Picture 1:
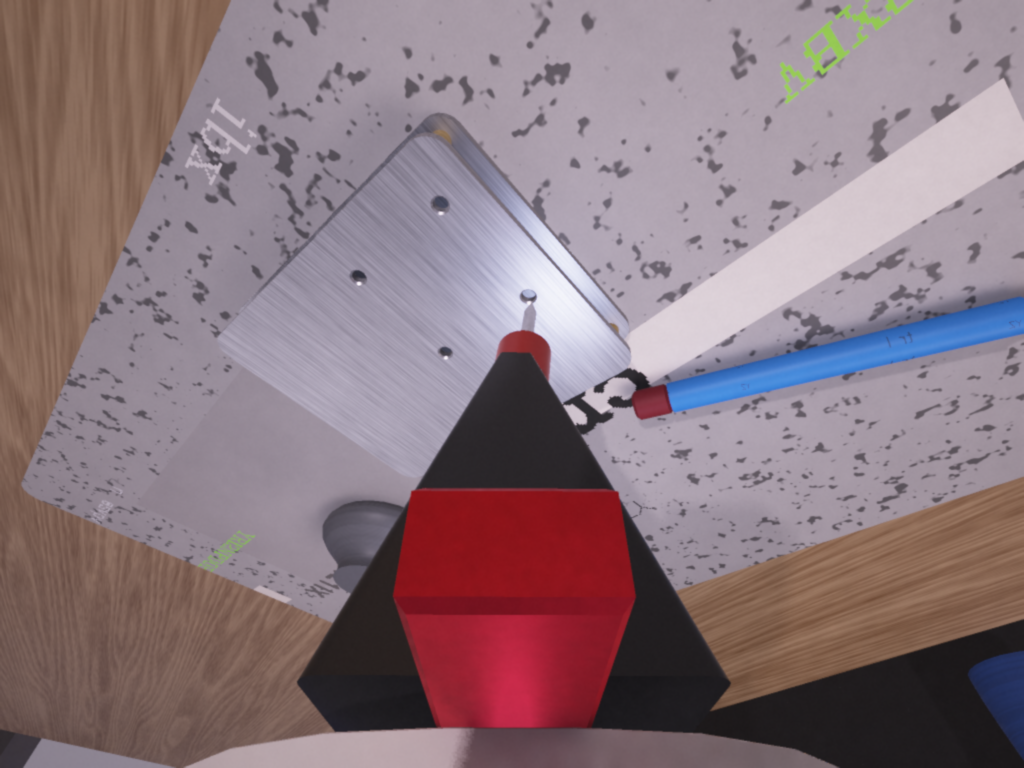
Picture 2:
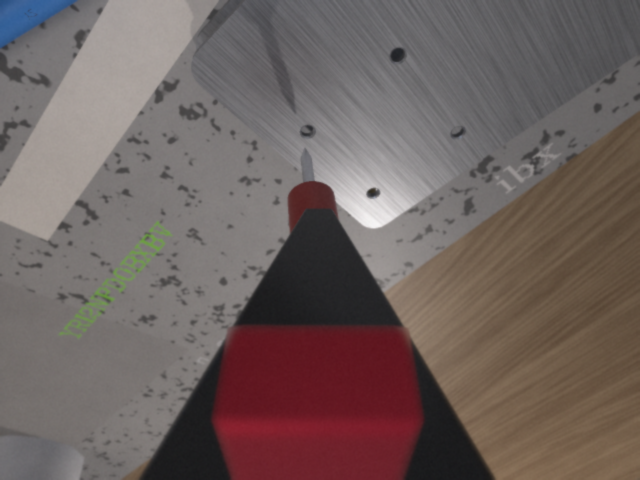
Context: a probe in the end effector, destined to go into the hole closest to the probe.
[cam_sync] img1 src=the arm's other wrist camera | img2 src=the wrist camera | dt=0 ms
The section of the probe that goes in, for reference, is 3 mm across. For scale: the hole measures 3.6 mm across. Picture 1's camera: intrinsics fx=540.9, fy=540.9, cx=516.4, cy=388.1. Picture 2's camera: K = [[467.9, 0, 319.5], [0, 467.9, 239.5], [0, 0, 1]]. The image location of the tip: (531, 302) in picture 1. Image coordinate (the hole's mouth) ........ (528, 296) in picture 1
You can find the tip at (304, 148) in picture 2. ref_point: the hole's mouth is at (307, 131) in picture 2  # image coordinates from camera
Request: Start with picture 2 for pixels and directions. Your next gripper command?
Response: Swing the probe's rear end 4° nearer to the camera, pivoting on its tip. Move the probe 1.4 mm to the right and 1.7 mm nearer to the camera. Then guide it straight in.
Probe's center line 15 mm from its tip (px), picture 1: (526, 338)
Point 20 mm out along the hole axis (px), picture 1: (520, 347)
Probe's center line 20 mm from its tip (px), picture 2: (311, 198)
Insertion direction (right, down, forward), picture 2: [-0.10, -0.69, 0.72]
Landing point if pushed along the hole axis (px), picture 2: (303, 137)
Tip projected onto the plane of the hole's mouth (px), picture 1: (533, 290)

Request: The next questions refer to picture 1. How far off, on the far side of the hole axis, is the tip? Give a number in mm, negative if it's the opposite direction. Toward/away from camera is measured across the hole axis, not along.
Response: -2.0

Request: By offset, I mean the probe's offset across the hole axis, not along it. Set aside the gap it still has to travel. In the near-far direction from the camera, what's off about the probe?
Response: It's too near the camera.

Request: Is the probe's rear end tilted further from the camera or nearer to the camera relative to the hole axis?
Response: Nearer

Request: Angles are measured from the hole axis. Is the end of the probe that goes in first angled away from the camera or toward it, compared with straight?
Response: away
